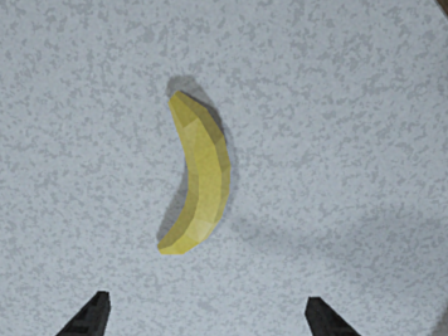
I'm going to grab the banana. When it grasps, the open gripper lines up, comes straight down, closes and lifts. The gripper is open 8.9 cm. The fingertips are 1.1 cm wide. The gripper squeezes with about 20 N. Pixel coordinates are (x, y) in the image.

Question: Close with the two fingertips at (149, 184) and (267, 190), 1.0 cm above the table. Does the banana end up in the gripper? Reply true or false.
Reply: true
